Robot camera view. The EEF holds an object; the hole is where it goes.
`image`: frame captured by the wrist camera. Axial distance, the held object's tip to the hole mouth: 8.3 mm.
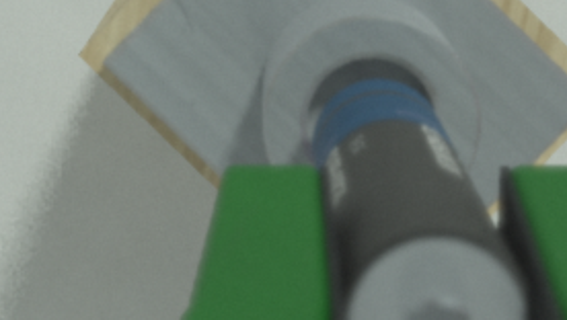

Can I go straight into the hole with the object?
Yes. It's lined up and straight, so slide it straight in.
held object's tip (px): (377,143)
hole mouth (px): (371,124)
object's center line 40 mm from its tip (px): (421,277)
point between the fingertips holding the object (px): (412,245)
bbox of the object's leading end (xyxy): [312, 78, 442, 208]
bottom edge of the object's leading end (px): (377,208)
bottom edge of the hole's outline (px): (371,188)
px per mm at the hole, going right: 8.7
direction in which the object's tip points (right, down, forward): [0.00, -0.02, 1.00]
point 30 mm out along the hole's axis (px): (398,205)
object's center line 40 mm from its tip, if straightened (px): (420,277)
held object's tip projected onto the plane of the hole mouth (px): (371,124)
